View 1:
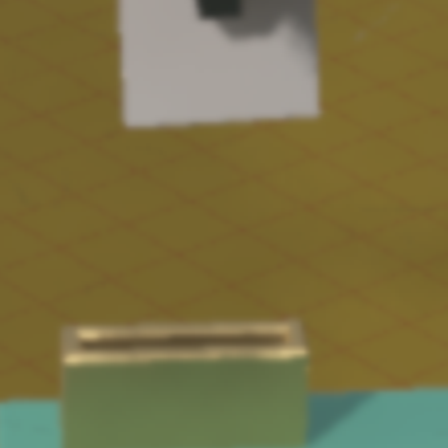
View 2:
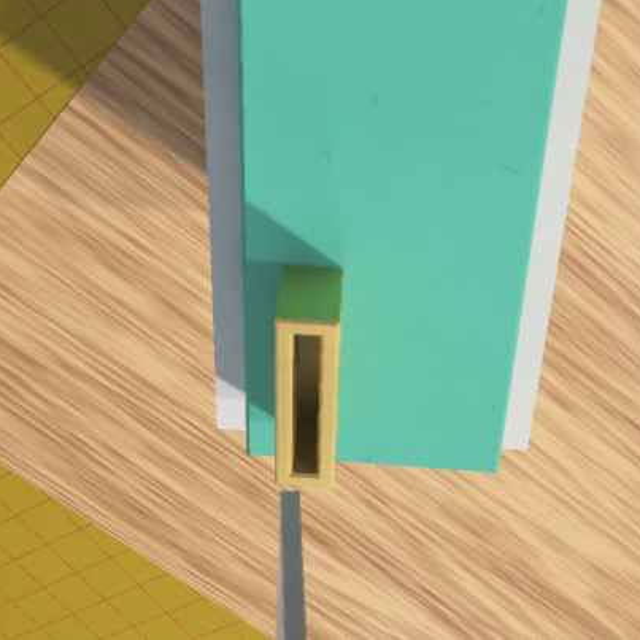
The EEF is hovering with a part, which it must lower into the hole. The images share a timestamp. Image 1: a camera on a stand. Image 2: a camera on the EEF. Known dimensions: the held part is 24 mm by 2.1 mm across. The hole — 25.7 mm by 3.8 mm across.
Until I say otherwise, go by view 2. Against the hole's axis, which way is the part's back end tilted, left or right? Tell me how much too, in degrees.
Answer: right, 7°
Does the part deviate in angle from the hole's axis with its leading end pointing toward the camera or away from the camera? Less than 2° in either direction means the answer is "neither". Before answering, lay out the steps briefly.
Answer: If it were straight, the part would be seen about 49° from end-on
It's seen about 53° from end-on
Its back end leans 53 - 49 = 4° away from the camera, so its leading end points toward the camera
=> toward
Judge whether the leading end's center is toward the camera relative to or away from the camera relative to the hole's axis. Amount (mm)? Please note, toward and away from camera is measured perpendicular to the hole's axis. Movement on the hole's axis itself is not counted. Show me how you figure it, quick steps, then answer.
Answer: View 2: leading end at (287, 561), hole at (305, 409)
View 1: leading end at (222, 117), hole at (184, 338)
Let g be the gap along the axis, d the offset away from view 2's camera, and s the offset to the right in view 2
s ≈ -0.3 mm
In view 2 it looks 17.2 mm out along the axis: 0.66 g + 0.75 d = 17.2
In view 1 it looks 27.2 mm out along the axis: 0.88 g - 0.47 s = 27.2
Solving: g = 30.7 mm, d = -4.1 mm
=> toward, 4.1 mm
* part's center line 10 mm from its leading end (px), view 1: (219, 49)
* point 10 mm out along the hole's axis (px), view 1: (186, 267)
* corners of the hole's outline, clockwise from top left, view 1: (81, 334), (285, 328), (287, 343), (83, 348)
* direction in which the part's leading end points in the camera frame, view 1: [-0.01, 0.90, 0.43]
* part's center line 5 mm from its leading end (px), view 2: (288, 599)
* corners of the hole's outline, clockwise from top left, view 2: (292, 335), (320, 337), (316, 476), (291, 474)
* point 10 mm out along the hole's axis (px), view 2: (300, 458)
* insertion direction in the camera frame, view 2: [0.12, -0.49, 0.86]
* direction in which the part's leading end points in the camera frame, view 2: [0.01, -0.55, 0.84]
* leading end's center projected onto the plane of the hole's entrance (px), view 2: (305, 387)
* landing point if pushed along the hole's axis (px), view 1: (216, 337)
